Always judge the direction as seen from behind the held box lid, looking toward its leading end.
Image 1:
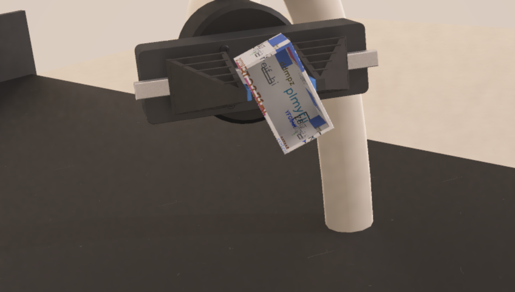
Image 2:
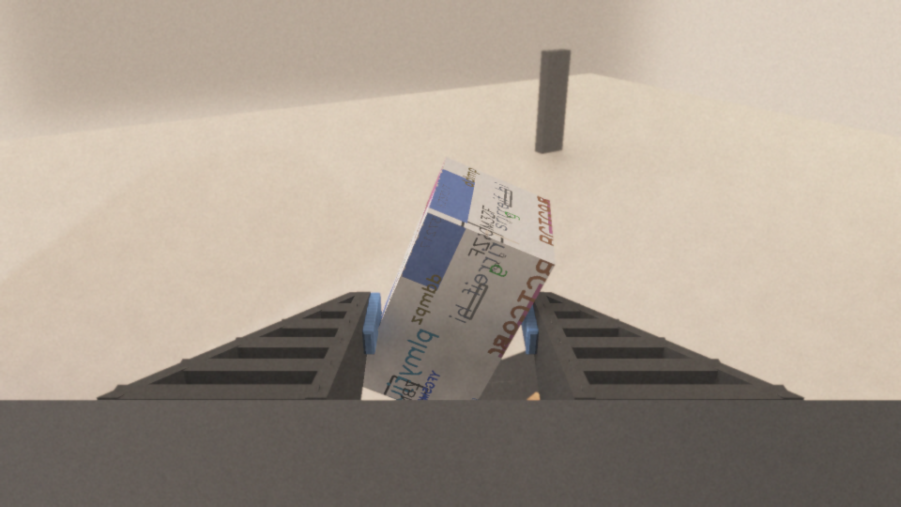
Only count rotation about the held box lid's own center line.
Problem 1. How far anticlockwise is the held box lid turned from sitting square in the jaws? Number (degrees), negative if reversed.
-22

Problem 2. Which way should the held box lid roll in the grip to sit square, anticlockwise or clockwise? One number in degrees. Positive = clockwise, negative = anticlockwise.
-22
